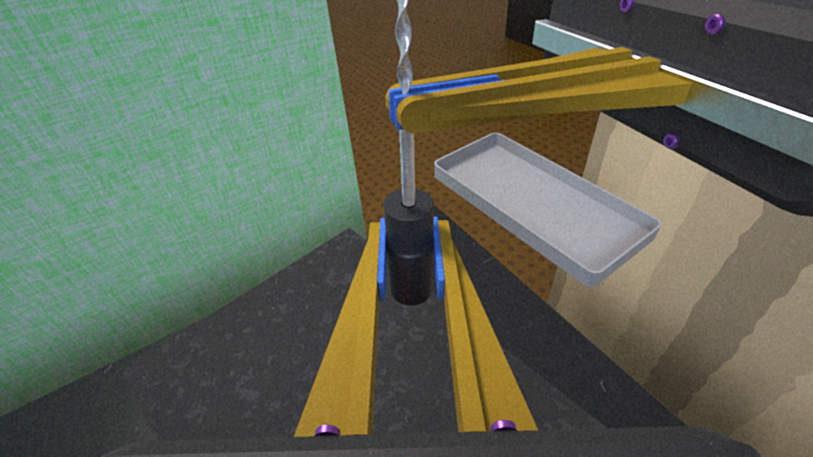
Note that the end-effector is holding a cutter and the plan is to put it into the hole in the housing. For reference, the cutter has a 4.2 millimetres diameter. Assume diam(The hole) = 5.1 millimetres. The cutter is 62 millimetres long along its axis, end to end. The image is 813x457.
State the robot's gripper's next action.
Tilt the cutter's tail end 6.2° towards the camera, pivoting on its leading end. Move the cutter 3.0 mm away from the camera. Then slide it straight in.
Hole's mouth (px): (408, 203)
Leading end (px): (408, 203)
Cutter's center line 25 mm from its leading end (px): (406, 132)
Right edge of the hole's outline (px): (416, 202)
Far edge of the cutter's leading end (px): (408, 200)
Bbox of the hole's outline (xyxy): [401, 198, 416, 207]
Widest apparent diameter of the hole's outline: 15 px
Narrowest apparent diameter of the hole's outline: 10 px
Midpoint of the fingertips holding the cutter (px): (392, 109)
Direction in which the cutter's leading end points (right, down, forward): [0.03, 0.80, 0.60]
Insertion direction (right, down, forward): [0.03, 0.73, 0.68]
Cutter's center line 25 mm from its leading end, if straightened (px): (406, 136)
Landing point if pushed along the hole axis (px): (409, 208)
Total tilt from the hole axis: 6.2°
